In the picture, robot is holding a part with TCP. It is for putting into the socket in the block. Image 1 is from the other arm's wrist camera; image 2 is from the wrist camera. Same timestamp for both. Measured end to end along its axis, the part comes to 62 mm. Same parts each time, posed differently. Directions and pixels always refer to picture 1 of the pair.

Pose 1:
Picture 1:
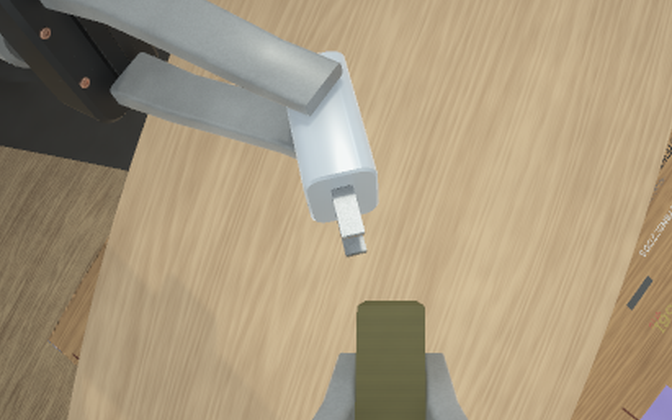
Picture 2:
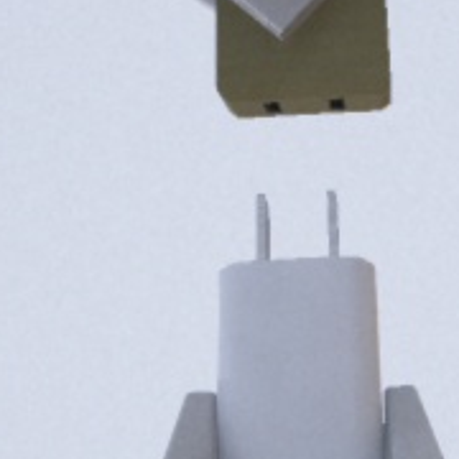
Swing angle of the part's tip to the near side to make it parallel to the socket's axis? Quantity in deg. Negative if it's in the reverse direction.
-1
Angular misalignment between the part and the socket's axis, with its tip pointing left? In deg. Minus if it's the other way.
-14
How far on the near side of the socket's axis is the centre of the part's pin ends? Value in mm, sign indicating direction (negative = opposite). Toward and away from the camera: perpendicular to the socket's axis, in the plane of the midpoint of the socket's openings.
1
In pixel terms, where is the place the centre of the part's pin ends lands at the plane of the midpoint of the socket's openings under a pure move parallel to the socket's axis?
[353, 315]

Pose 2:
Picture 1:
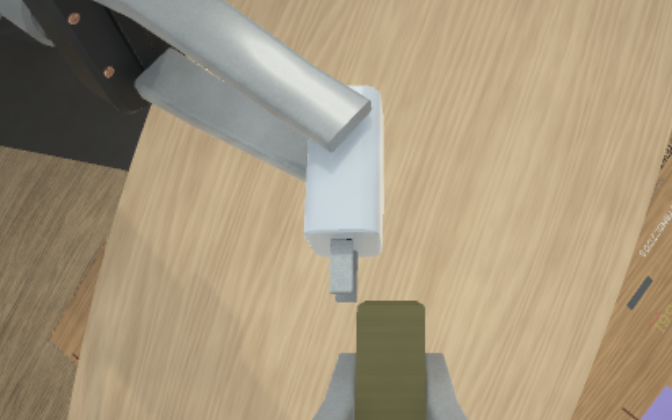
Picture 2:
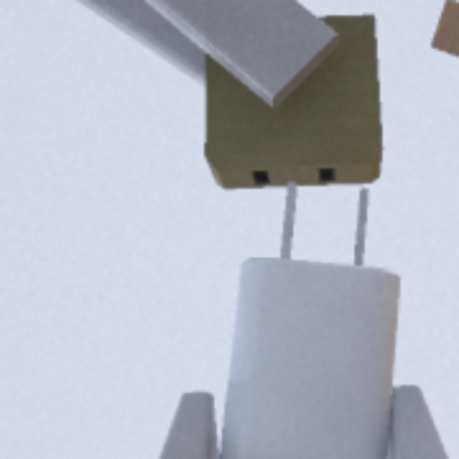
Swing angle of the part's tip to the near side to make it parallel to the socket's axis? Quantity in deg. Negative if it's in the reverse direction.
7
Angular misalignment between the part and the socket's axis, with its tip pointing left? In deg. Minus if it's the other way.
0
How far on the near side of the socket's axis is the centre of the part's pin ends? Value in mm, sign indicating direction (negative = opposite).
-7
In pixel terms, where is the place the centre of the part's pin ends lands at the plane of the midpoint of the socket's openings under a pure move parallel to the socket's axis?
[342, 323]
